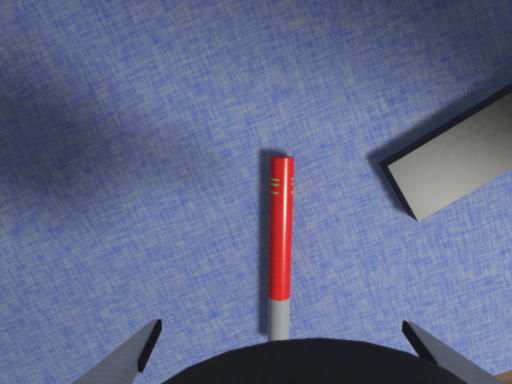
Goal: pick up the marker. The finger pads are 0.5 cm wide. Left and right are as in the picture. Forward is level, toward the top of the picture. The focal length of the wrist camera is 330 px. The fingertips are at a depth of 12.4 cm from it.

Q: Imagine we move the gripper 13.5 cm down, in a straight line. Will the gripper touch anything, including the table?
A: Yes.

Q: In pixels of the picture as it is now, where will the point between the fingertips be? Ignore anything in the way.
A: (268, 219)
